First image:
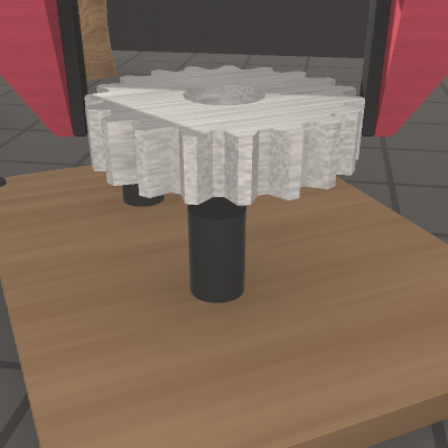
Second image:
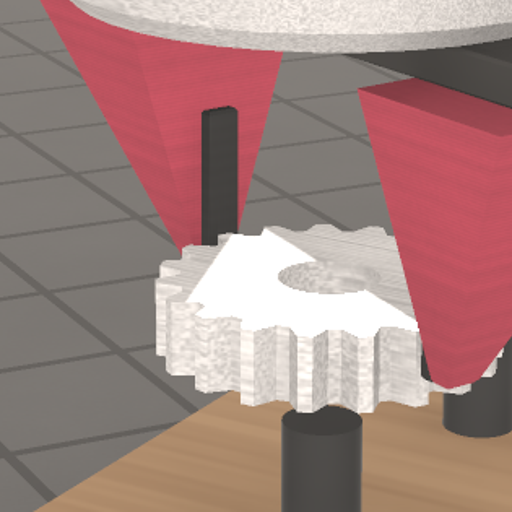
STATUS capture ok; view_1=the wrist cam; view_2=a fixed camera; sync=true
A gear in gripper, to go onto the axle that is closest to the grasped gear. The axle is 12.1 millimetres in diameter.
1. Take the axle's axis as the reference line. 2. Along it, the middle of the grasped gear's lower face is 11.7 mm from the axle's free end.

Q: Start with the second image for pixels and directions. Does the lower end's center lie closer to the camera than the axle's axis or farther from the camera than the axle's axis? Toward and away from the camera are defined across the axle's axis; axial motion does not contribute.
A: closer
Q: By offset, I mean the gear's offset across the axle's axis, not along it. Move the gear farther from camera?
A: Yes
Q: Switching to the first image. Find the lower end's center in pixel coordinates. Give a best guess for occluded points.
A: (224, 152)
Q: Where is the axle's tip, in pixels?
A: (216, 207)
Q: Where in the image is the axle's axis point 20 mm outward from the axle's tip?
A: (216, 109)
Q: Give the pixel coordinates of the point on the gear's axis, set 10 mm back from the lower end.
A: (224, 100)
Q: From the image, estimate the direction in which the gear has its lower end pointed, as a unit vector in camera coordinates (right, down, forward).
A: [0.00, 0.86, 0.51]
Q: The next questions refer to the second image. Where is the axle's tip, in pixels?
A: (322, 419)
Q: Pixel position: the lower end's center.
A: (328, 348)
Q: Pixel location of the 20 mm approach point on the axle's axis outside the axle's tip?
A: (323, 292)
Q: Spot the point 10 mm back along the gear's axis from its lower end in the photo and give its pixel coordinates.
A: (329, 283)
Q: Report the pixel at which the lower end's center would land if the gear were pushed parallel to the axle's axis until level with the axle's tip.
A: (327, 423)
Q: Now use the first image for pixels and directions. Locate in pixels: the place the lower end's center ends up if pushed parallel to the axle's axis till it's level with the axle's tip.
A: (224, 207)
